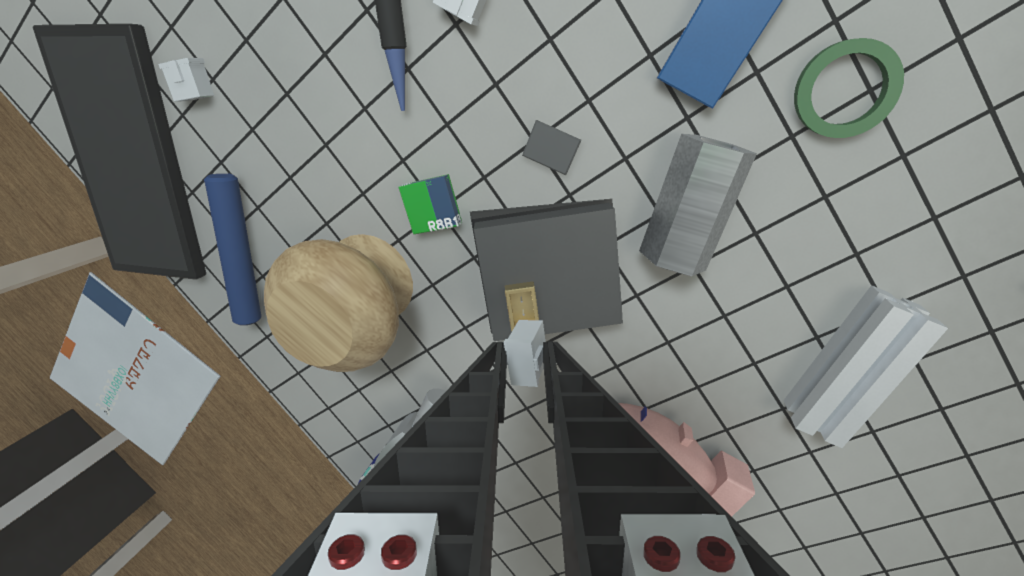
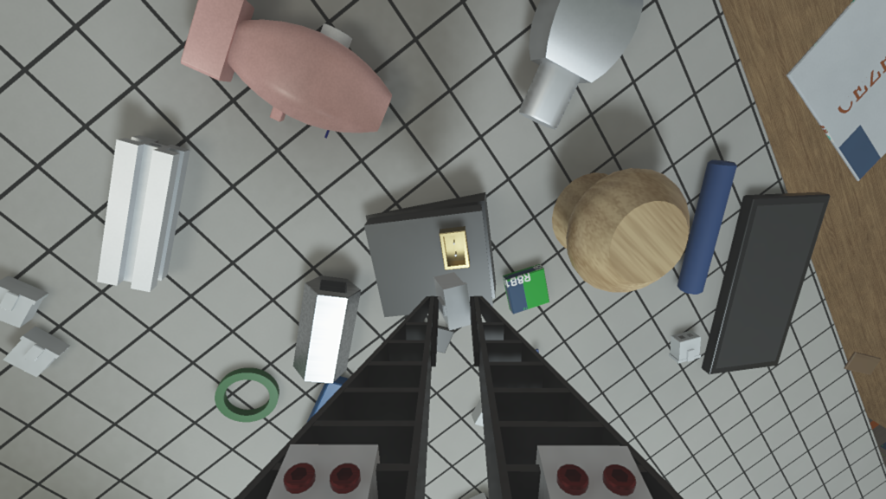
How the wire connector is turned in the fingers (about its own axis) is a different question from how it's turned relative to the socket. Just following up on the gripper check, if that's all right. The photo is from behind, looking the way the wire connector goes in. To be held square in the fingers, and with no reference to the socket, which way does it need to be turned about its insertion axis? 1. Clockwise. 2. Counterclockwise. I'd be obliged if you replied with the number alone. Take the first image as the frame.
1
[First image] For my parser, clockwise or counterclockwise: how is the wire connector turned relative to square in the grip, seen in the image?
counterclockwise
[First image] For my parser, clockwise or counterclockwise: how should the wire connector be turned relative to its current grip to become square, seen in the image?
clockwise
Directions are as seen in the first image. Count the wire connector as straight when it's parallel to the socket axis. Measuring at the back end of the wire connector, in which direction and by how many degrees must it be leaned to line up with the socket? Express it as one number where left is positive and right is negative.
-19°
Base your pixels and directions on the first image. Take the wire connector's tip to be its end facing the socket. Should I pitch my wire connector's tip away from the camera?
Yes.
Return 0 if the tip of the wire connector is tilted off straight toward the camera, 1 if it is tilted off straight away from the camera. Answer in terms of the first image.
0
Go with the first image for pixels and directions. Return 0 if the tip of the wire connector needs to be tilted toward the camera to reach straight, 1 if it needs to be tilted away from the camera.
1
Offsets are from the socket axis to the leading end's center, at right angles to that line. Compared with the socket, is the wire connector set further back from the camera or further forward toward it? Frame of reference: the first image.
Further forward
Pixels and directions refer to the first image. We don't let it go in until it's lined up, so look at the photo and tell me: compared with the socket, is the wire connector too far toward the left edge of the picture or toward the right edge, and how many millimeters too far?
Toward the right edge, 2.7 mm
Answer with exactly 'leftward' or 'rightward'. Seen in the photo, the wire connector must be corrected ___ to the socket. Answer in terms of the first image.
leftward
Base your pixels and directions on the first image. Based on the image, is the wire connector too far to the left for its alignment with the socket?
No
